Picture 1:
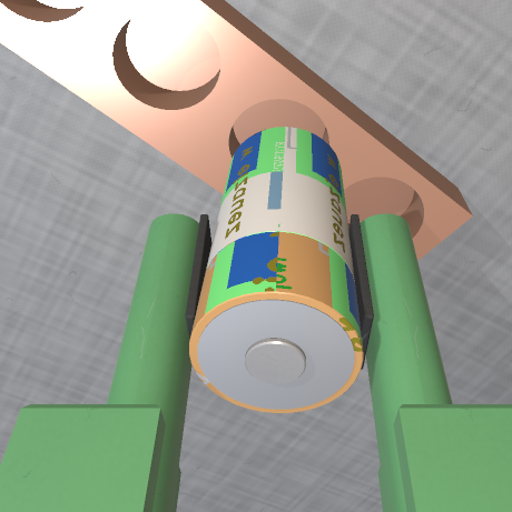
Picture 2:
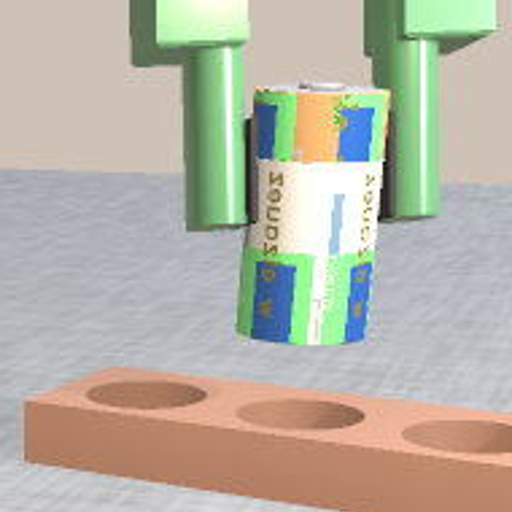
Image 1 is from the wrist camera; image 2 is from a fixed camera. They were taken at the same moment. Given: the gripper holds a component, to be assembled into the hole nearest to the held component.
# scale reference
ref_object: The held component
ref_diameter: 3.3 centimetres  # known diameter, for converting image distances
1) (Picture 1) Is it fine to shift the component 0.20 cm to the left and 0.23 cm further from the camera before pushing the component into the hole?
Yes. It's already straight, so go ahead.
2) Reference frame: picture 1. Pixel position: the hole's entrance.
(279, 144)
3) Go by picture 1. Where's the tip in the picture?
(285, 175)
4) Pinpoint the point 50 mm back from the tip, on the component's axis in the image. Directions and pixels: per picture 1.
(278, 311)
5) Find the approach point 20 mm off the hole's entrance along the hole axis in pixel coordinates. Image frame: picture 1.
(278, 177)
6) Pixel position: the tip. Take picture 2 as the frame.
(300, 334)
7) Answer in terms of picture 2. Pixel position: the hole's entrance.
(299, 414)
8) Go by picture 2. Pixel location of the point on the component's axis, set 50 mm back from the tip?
(317, 134)
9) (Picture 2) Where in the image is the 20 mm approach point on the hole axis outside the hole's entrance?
(304, 339)
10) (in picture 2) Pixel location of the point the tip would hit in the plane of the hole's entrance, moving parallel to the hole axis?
(295, 416)
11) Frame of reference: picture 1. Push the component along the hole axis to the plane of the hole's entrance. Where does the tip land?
(285, 138)
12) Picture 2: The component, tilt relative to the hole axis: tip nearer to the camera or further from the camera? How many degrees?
Nearer, 1°
